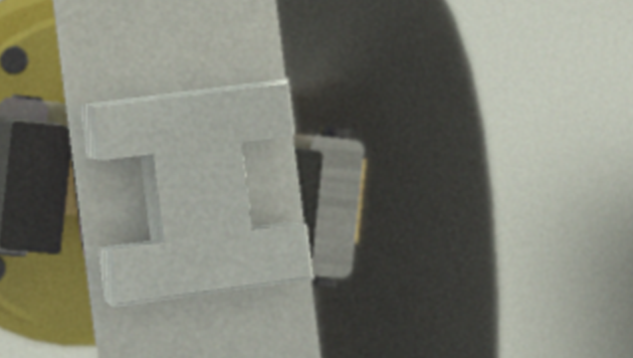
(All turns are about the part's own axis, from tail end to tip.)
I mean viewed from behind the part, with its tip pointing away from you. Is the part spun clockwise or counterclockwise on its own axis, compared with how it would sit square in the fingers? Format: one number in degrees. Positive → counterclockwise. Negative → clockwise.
-13
